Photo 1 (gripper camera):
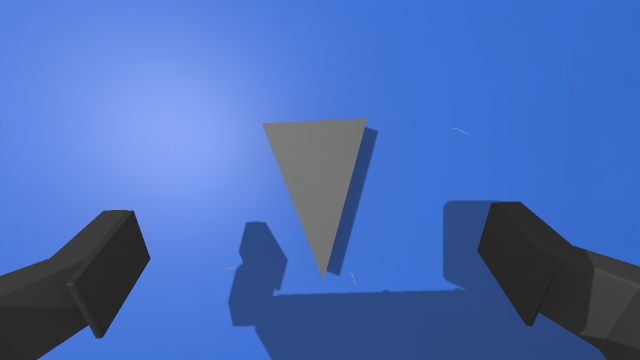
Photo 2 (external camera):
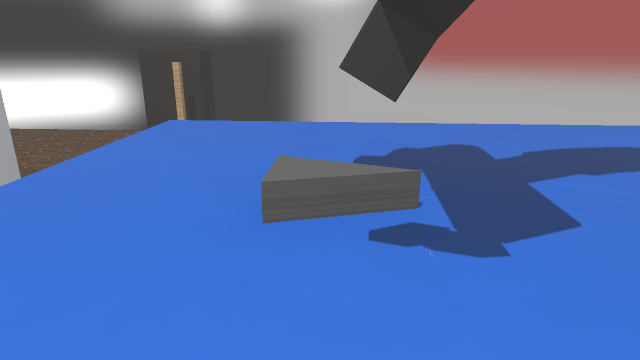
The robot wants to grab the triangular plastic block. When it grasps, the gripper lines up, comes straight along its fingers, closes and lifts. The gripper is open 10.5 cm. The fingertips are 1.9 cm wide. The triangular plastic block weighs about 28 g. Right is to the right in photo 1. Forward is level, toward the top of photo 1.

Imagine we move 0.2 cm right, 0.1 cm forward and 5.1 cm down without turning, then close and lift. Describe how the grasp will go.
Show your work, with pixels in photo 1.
Open fingertips: (205, 215) and (430, 210)
Their height above the table: 1.0 cm
Way in: clear.
The fingers overlap it by 1.6 cm from their tips.
Width at the pads: 2.3 cm
Once gripped, the pads press on it about 20° from head-on.
Weight: about 28 g
Center of mass: (317, 174)
The pads can hold that.
Answer: It's held firmly, and lifts cleanly.
